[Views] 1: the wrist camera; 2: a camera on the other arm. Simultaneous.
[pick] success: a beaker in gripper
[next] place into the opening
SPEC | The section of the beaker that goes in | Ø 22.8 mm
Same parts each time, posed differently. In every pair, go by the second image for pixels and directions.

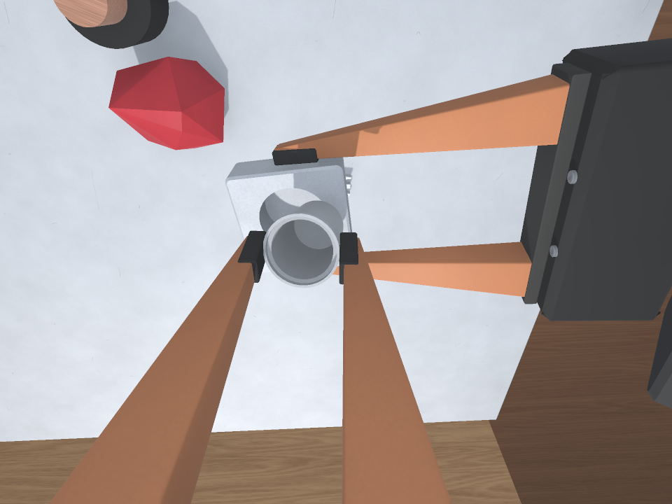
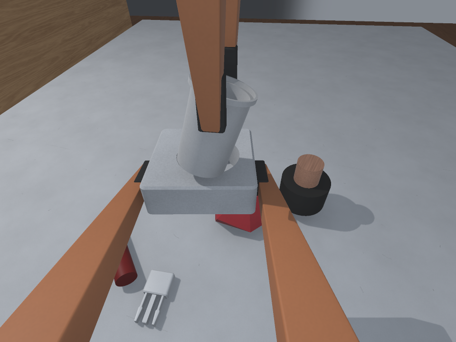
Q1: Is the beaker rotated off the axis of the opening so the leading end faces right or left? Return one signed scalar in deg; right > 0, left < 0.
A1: -17.7
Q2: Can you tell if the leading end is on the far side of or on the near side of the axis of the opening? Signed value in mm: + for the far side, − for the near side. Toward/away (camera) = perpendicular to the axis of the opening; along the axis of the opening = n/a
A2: -10.2

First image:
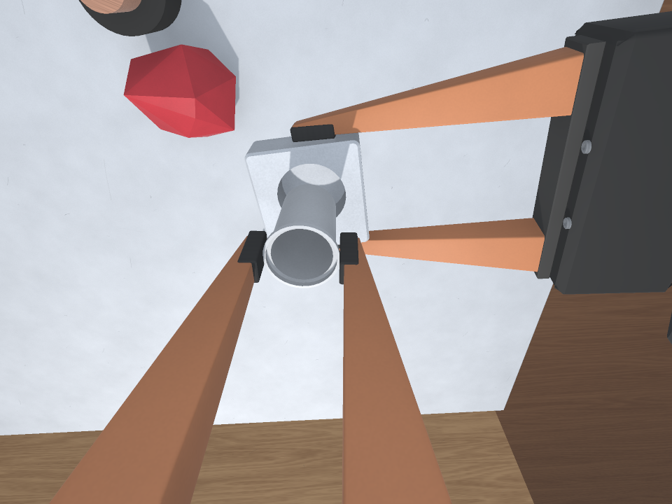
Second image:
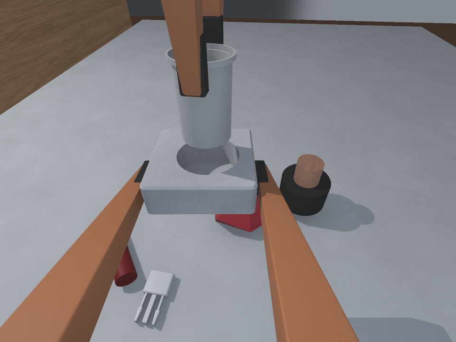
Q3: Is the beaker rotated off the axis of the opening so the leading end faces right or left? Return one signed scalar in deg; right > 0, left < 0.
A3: 0.0
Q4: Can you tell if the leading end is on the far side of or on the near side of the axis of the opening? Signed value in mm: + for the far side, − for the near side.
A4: 0.0

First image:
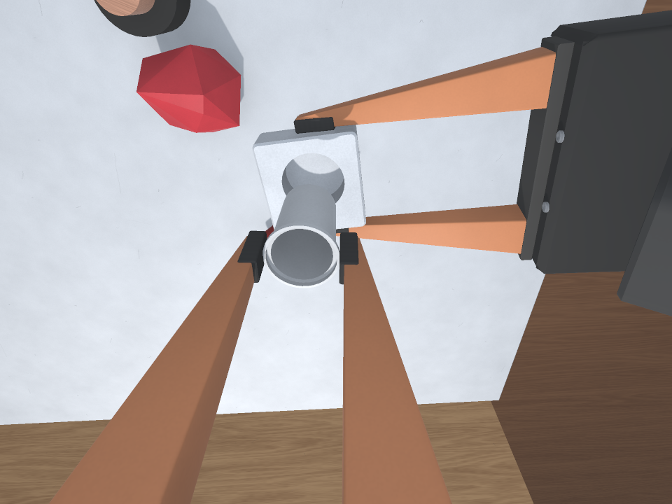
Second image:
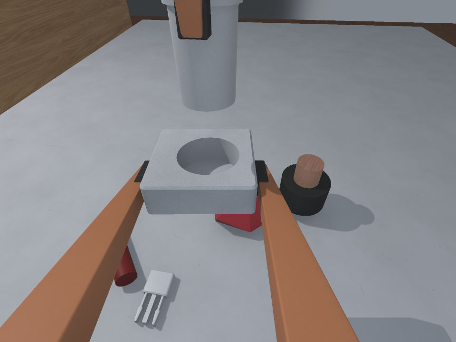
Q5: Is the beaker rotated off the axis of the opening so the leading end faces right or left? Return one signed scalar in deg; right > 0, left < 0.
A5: 0.0
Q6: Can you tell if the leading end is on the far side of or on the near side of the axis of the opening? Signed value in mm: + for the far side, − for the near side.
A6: -1.1

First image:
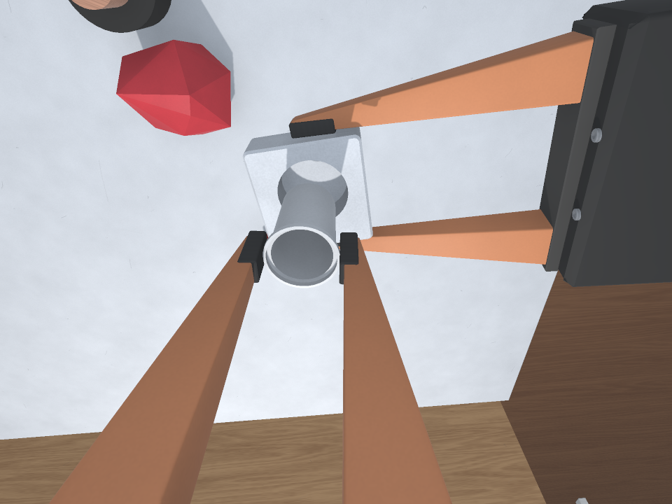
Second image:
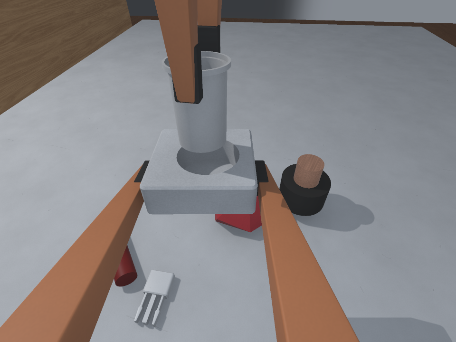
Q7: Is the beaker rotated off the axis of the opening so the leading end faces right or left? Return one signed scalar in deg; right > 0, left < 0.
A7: -0.2
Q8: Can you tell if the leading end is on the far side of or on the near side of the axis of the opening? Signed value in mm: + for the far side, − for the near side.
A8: 1.9

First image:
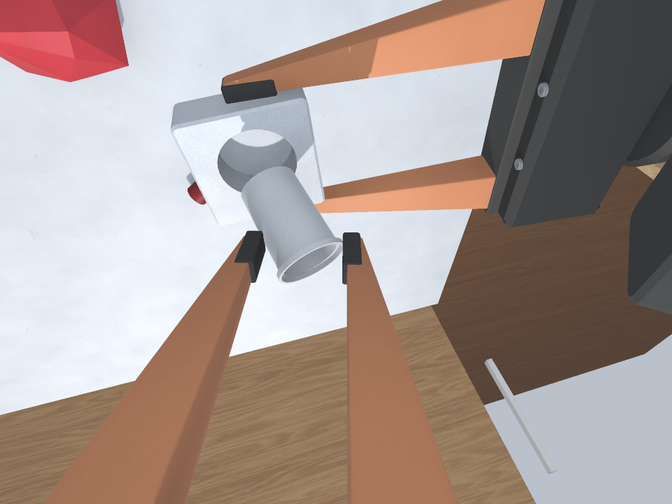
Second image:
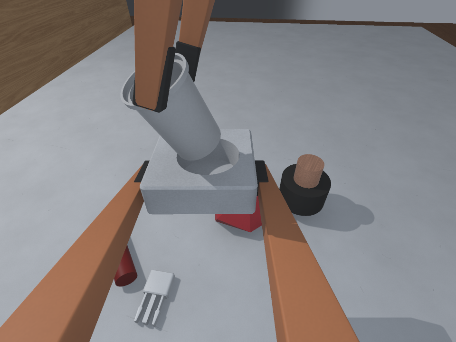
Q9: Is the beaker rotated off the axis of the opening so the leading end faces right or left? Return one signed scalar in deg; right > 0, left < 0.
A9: 22.4
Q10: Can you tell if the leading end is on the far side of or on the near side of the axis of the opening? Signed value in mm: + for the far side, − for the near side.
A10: -1.6

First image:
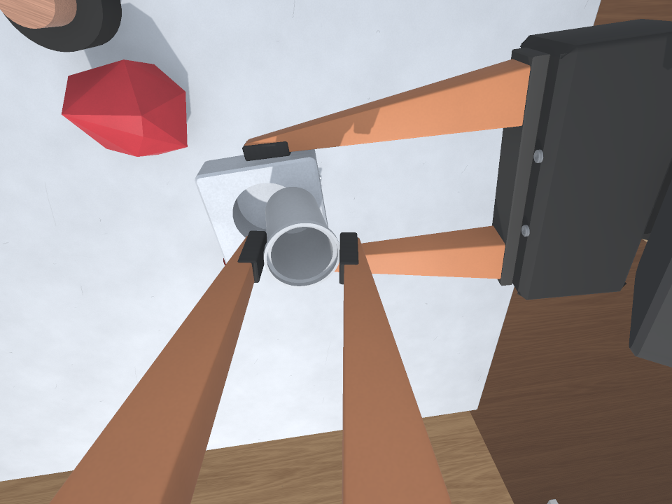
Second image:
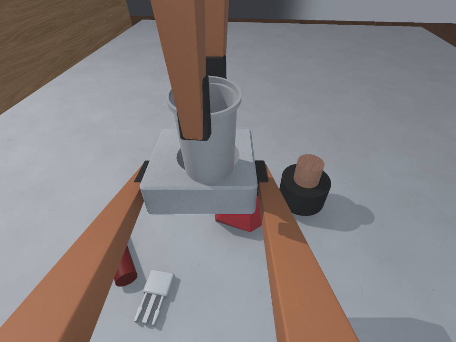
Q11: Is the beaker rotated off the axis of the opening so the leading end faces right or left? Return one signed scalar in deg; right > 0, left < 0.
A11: 0.4
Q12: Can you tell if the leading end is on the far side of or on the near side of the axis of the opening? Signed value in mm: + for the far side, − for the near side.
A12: -10.5
